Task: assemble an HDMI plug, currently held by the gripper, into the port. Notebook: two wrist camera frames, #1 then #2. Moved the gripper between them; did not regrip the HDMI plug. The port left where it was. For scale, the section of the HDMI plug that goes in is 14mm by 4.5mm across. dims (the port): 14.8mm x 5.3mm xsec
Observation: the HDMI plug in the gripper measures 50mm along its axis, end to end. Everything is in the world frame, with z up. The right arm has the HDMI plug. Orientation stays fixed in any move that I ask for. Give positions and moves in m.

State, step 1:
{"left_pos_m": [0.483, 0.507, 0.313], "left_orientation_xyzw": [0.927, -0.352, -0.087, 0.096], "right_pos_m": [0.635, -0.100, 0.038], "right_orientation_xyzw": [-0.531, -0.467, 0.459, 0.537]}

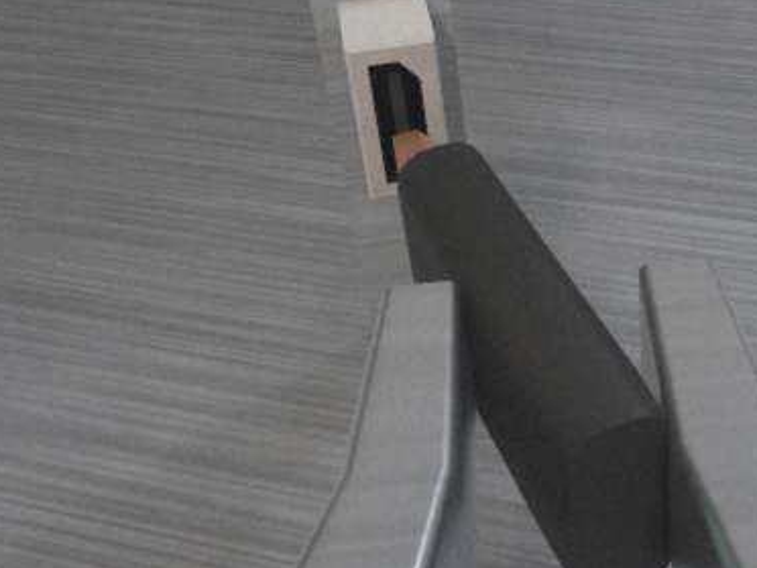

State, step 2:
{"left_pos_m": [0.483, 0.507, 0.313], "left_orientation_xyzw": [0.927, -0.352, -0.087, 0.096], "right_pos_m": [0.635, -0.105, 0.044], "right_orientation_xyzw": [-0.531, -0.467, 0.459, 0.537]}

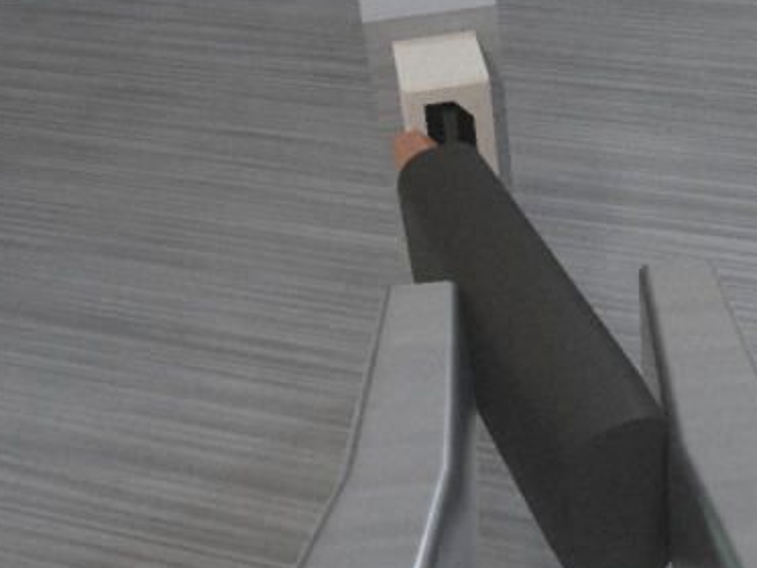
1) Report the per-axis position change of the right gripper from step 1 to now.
[0.000, -0.005, 0.006]

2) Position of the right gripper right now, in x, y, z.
[0.635, -0.105, 0.044]
